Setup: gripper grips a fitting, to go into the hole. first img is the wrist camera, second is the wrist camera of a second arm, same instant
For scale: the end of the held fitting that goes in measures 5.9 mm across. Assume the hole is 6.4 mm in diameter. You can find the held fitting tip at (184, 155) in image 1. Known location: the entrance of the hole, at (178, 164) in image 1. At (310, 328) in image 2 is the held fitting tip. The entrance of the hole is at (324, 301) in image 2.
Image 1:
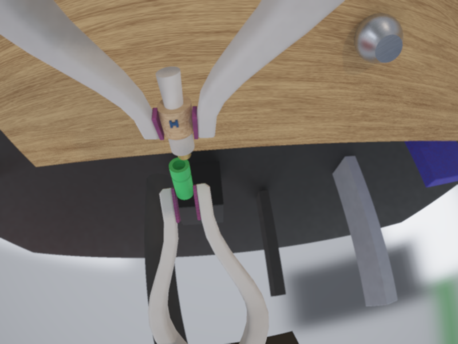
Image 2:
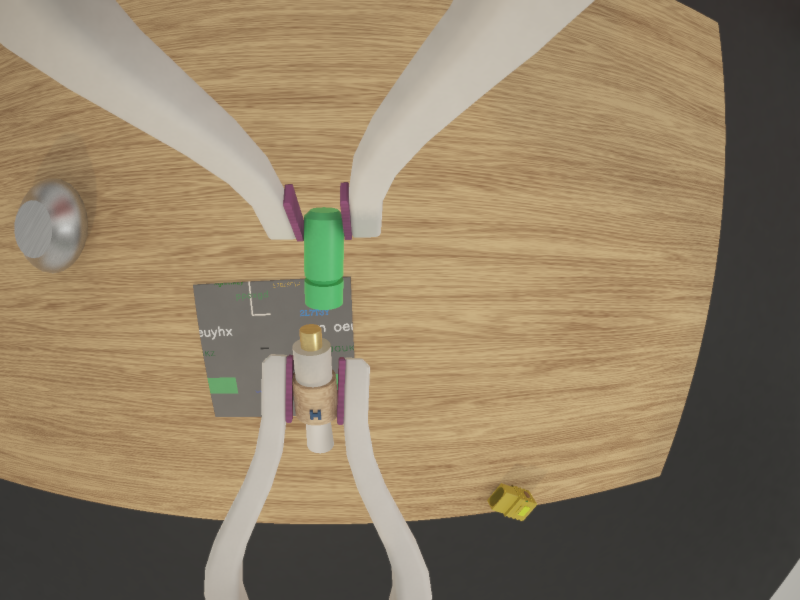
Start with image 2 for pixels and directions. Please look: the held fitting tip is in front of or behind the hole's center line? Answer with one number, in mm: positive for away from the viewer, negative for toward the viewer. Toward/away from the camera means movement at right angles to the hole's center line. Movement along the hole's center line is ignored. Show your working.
Image 2: tip at (310, 328), hole at (324, 301)
Image 1: tip at (184, 155), hole at (178, 164)
Let g be the gap along the axis, d the offset away from image 2's camera, and s the offset to the right in image 2
s ≈ -3.7 mm
In image 2 it looks 7.1 mm out along the axis: 0.91 g - 0.41 d - 0.01 s = 7.1
In image 1 it looks 3.5 mm out along the axis: 0.68 g + 0.71 d + 0.19 s = 3.5
Solving: g = 7.3 mm, d = -1.1 mm
So: -1.1

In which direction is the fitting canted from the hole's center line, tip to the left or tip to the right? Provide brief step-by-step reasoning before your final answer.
Tip at (310, 328)
30 mm back along its center line: (317, 417)
If it were straight, that would be at (314, 417)
The difference has a component of 3.1 px to the right
At about 3.32 px/mm, that's 3.1 / 3.32 = 0.9 mm
Its rear end leans asin(0.9 / 30) = 2° that way, so its tip points to the left
So: left

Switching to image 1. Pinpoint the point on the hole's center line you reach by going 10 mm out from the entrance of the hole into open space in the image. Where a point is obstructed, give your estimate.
(175, 149)

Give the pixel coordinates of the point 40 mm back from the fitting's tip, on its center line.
(168, 74)

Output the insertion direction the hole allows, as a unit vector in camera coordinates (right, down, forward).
[-0.01, 0.64, 0.77]

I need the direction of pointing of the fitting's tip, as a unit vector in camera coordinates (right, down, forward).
[0.02, 0.64, 0.77]

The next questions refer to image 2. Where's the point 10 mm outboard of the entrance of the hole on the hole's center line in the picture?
(324, 335)

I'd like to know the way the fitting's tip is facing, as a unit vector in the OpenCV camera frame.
[0.04, -0.91, -0.40]

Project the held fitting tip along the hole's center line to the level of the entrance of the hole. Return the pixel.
(309, 303)

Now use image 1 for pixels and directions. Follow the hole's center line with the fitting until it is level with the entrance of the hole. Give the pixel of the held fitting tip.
(186, 166)

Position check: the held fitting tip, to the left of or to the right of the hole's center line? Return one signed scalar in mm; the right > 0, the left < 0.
+3.4

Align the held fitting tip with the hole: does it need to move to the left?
yes
